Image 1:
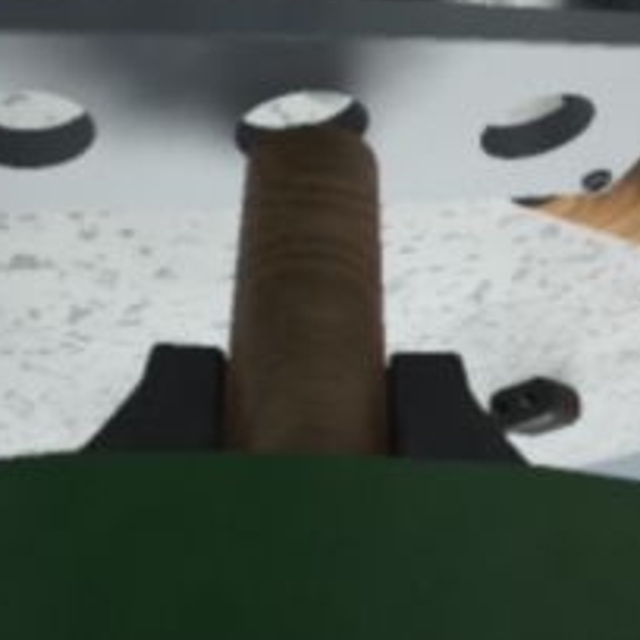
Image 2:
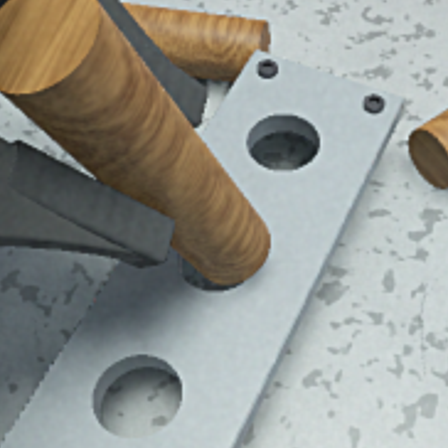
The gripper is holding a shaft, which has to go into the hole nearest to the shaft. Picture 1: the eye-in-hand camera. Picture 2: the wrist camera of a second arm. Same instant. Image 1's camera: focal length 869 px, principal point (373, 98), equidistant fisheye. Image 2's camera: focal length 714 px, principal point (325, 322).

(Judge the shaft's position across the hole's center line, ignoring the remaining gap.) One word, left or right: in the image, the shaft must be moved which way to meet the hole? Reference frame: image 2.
left
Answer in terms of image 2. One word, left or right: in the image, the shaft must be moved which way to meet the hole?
left
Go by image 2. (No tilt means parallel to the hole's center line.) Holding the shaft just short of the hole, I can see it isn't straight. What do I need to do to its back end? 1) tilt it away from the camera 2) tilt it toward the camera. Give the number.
1
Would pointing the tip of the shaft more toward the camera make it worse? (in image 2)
No
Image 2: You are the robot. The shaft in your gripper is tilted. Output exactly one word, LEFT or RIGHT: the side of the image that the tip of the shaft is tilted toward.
RIGHT
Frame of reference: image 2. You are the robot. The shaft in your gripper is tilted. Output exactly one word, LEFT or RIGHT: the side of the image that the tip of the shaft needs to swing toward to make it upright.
LEFT
